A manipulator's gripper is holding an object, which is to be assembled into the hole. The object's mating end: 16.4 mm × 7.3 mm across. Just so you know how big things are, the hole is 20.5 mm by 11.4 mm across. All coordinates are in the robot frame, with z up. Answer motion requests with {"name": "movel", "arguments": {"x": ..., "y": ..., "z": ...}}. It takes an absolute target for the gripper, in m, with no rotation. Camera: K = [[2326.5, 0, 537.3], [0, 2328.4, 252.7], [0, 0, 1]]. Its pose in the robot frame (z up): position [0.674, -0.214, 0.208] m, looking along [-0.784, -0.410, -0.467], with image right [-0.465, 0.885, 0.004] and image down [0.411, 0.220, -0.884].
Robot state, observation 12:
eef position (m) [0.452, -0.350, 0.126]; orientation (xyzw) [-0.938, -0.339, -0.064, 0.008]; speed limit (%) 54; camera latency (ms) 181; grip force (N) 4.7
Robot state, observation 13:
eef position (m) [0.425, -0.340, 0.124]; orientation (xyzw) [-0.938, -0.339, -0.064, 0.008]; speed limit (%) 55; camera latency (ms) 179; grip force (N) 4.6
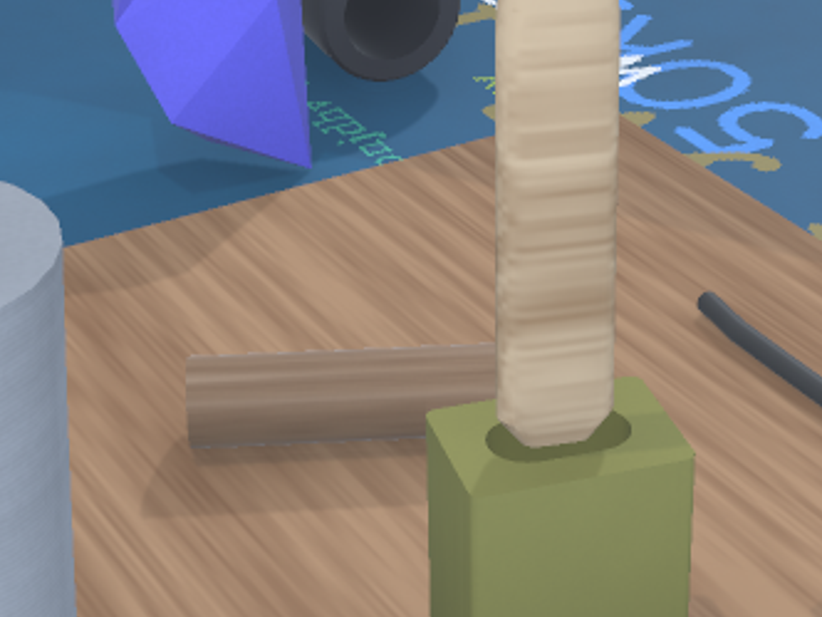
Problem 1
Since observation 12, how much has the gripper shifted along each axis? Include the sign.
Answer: [-0.027, 0.010, -0.002]
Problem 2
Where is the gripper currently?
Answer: [0.425, -0.340, 0.124]
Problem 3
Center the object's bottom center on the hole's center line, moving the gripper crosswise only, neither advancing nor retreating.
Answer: {"name": "movel", "arguments": {"x": 0.423, "y": -0.340, "z": 0.124}}
